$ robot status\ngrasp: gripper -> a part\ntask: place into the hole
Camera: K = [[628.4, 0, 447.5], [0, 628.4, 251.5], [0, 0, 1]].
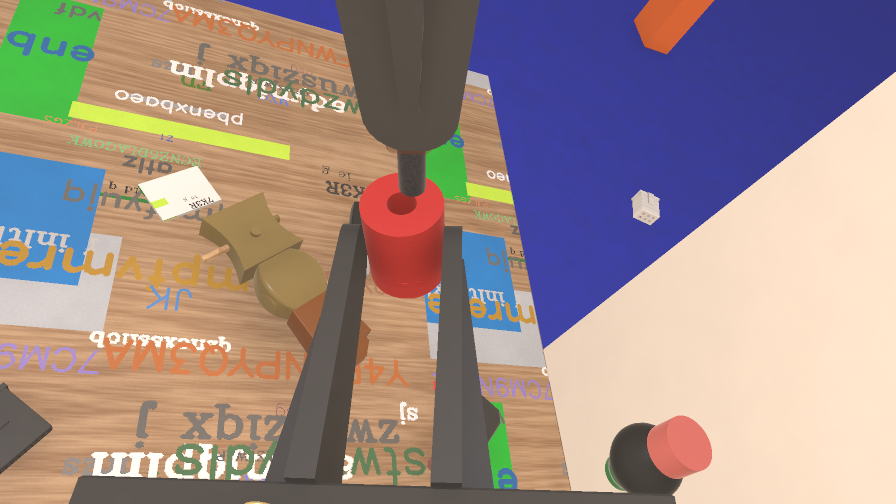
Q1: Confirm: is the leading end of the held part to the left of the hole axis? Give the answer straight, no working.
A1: No

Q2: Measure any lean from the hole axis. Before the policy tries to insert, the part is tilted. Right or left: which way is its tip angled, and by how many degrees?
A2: Left, 2 degrees

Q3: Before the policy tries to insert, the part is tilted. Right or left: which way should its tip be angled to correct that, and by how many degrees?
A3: Right, 2 degrees

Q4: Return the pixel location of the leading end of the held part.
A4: x=412, y=187

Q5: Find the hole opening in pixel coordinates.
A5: x=401, y=203

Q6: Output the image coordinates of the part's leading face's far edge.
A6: x=411, y=177

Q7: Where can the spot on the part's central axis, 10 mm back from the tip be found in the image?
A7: x=411, y=153

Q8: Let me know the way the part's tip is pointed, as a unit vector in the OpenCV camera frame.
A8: [-0.03, 0.58, 0.81]

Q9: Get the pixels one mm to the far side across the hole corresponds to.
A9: 3.5

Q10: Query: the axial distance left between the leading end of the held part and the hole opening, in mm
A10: 4.8 mm

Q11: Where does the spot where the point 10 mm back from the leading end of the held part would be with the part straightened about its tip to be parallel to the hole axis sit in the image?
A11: x=409, y=152

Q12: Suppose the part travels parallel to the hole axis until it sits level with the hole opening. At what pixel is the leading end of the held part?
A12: x=413, y=202

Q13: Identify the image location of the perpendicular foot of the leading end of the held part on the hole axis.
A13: x=400, y=188

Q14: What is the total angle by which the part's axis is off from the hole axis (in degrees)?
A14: 2 degrees
